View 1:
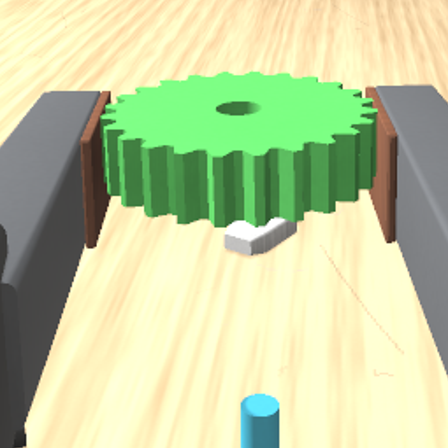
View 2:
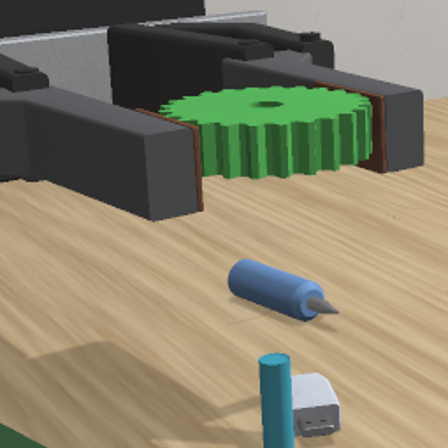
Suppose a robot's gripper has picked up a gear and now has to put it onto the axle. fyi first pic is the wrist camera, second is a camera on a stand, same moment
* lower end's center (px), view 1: [240, 171]
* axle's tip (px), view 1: [259, 405]
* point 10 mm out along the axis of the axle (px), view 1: [259, 342]
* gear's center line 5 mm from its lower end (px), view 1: [239, 135]
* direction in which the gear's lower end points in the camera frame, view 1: [0.03, 0.97, 0.23]
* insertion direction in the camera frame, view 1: [0.02, 0.97, 0.23]
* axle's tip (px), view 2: [274, 358]
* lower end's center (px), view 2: [268, 154]
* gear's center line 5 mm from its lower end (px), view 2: [266, 126]
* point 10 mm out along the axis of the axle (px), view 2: [271, 305]
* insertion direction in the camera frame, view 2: [0.02, 0.97, 0.25]
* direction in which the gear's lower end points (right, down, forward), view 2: [0.01, 0.97, 0.24]
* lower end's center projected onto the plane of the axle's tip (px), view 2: [278, 352]
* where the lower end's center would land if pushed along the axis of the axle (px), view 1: [244, 414]
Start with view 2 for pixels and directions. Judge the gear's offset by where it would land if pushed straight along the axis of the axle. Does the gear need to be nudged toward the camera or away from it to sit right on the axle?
Toward it
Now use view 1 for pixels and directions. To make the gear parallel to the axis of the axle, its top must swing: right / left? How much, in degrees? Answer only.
right, 1°
